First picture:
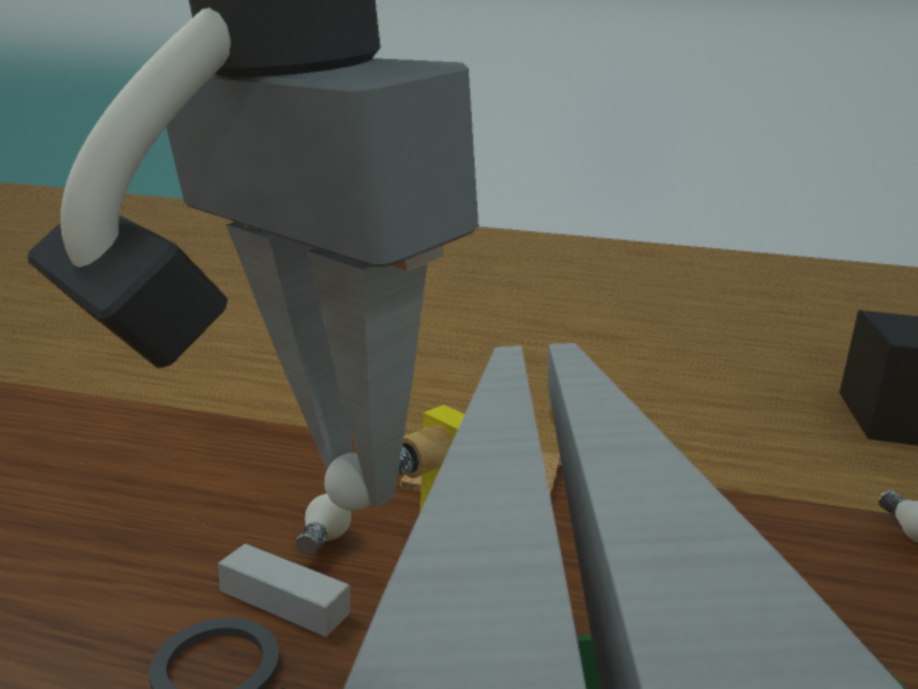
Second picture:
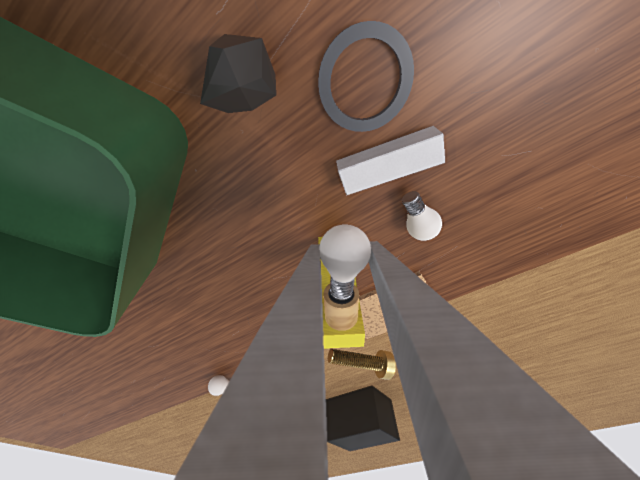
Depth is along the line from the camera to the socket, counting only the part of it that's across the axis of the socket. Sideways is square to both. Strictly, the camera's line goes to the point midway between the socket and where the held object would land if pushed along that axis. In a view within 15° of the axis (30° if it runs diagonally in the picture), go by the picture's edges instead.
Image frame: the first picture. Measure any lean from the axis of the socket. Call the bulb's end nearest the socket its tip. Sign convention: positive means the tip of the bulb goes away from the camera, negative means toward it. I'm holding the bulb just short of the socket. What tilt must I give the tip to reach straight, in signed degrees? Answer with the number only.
5.7
